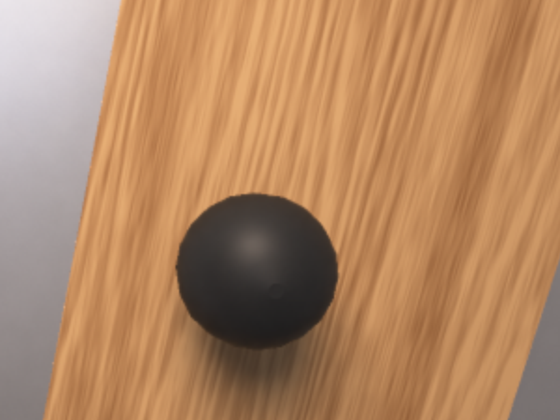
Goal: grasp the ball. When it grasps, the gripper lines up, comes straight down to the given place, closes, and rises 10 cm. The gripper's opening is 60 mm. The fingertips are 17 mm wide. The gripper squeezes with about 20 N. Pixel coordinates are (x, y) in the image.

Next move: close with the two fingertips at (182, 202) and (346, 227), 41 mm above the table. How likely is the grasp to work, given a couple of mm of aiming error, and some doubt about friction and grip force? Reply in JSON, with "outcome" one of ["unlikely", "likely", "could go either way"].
{"outcome": "unlikely"}
